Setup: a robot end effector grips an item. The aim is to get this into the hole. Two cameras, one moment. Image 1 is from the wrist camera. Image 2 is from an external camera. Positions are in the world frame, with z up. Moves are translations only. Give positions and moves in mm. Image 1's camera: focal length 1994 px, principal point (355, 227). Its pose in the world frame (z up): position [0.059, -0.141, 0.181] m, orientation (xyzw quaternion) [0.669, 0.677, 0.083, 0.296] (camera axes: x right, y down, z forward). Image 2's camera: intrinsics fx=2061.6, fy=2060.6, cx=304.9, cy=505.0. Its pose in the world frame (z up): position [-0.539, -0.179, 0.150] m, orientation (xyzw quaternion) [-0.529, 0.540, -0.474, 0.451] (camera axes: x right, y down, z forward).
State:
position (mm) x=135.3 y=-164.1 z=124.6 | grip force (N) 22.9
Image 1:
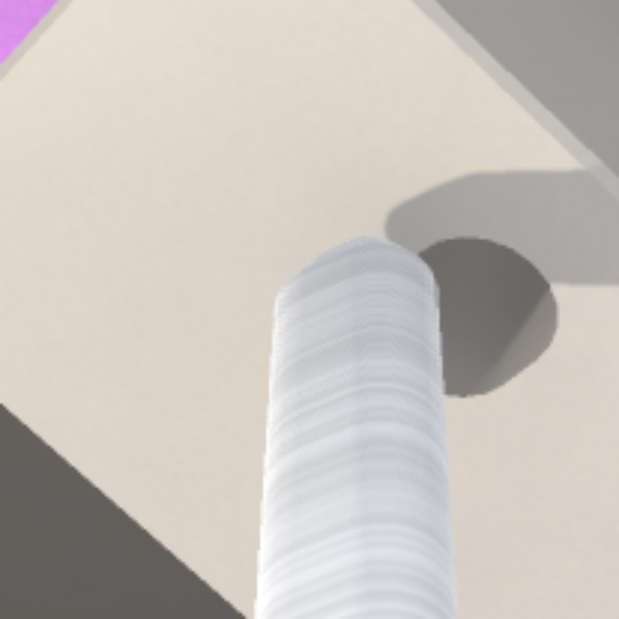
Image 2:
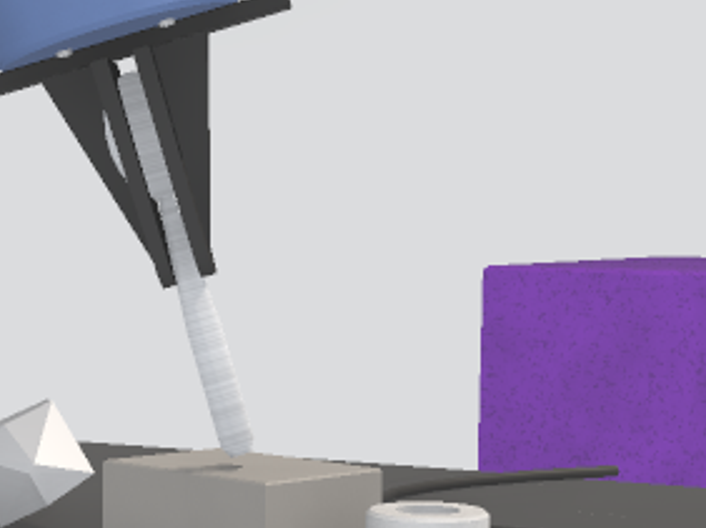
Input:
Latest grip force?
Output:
22.9 N
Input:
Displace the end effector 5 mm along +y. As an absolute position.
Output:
x=135.3 y=-159.1 z=124.6
